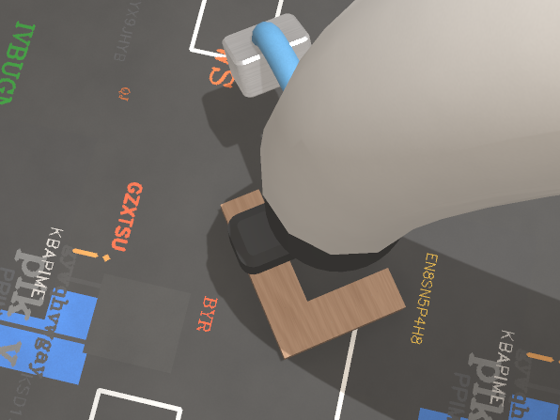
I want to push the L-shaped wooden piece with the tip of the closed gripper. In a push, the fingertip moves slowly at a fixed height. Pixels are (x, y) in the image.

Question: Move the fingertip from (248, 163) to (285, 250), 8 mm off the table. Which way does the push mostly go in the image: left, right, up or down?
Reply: down

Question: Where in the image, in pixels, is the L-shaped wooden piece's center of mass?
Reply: (300, 284)

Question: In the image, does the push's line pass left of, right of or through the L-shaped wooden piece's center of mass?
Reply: Through it

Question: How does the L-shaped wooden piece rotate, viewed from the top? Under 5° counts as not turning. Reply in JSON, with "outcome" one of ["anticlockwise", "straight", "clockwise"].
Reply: {"outcome": "straight"}
